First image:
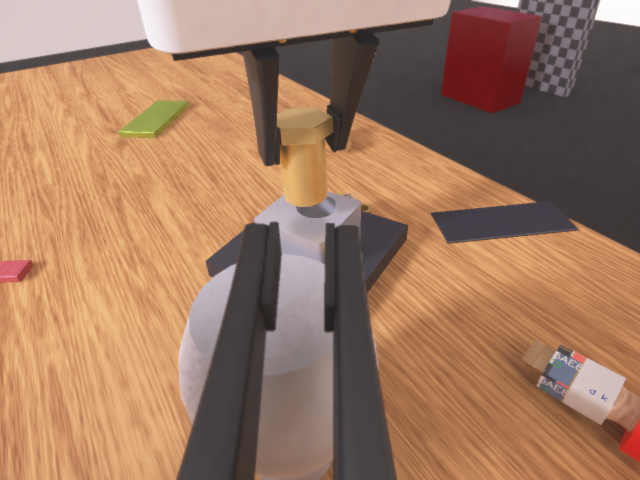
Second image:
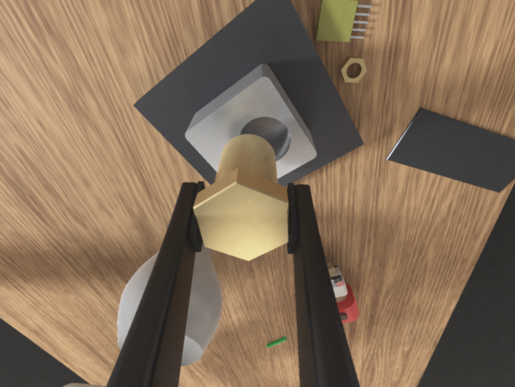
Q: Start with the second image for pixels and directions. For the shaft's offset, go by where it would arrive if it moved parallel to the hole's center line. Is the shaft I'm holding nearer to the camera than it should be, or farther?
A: It's farther than it should be.
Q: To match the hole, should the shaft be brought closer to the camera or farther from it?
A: Closer
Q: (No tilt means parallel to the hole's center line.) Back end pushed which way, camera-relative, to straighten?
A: Away from the camera.
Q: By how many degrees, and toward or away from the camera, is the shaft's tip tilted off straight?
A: 2 degrees, away from the camera.
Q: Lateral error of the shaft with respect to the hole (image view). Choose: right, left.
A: Left
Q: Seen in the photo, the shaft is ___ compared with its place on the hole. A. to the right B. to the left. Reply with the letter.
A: B
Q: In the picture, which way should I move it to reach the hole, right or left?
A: right
